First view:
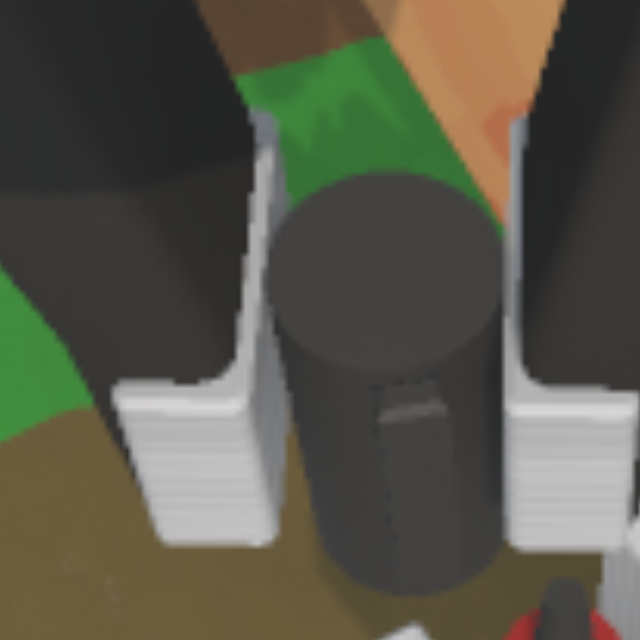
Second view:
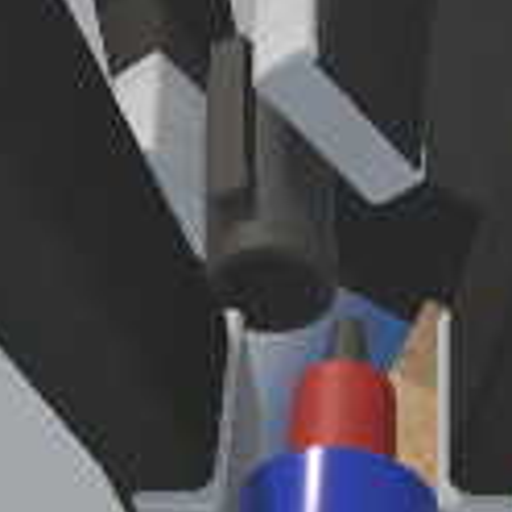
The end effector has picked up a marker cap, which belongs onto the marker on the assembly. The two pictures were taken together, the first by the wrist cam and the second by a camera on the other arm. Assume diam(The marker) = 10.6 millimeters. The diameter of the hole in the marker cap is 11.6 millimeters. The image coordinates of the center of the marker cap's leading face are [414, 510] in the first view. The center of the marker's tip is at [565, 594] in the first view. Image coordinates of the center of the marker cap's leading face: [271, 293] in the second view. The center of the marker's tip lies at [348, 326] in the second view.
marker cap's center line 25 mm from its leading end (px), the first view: [390, 308]
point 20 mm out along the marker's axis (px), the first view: [570, 428]
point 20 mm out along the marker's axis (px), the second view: [356, 184]
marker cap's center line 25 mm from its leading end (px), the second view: [268, 116]
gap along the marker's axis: 10 mm
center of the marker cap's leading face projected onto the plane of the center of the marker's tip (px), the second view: [263, 369]
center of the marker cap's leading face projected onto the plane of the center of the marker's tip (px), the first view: [420, 592]
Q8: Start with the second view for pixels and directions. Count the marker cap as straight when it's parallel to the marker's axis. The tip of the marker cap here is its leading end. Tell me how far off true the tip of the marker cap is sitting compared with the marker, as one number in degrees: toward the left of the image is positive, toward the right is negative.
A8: -5°
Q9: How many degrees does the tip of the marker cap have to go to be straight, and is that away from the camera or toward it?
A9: 5°, toward the camera
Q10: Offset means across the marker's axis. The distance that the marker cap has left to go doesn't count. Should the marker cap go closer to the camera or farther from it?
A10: Closer
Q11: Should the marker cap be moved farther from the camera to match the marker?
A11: No
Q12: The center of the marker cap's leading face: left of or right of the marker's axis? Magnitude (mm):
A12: left, 8 mm
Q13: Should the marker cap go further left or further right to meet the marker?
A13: right
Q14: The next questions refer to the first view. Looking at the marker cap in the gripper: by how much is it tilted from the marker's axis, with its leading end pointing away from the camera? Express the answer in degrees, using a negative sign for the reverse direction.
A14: +7
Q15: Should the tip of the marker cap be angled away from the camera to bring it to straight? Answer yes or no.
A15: no
